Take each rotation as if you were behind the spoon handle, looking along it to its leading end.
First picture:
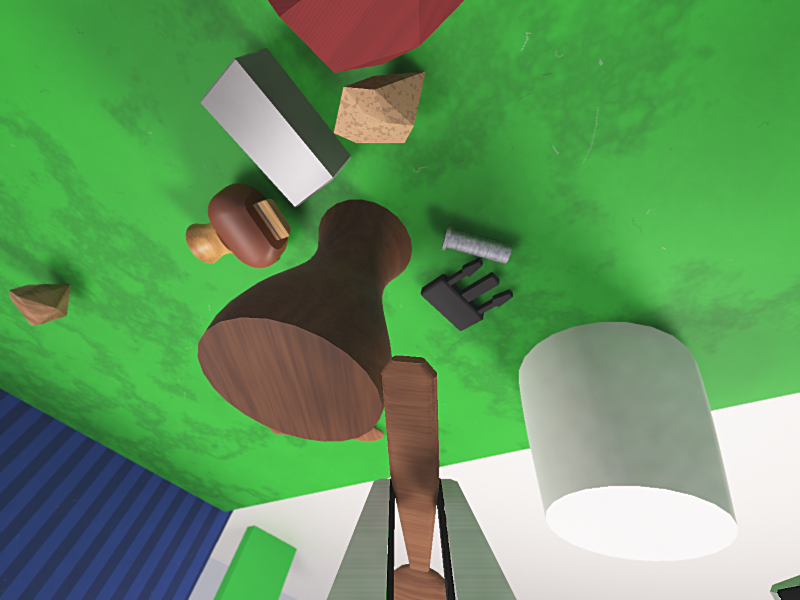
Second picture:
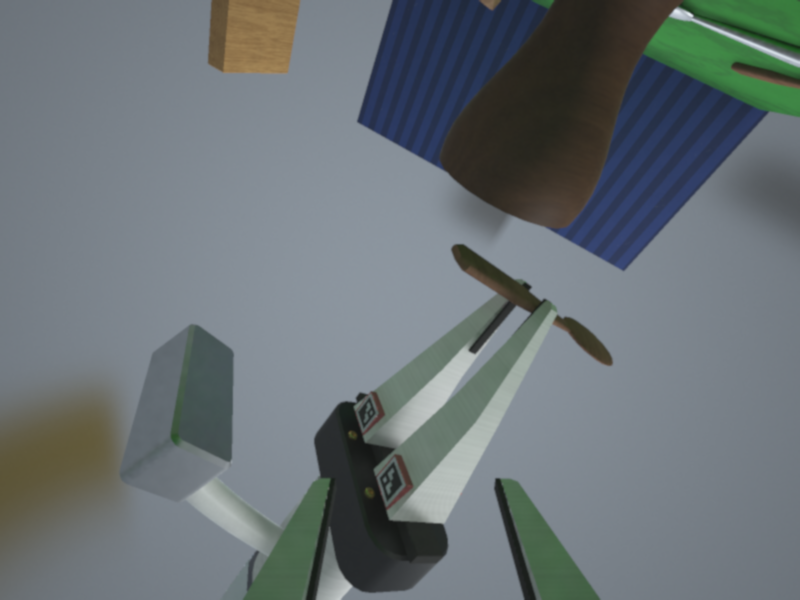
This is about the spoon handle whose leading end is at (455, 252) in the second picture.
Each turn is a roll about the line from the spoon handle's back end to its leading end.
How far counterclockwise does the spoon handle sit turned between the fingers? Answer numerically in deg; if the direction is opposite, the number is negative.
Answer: 15
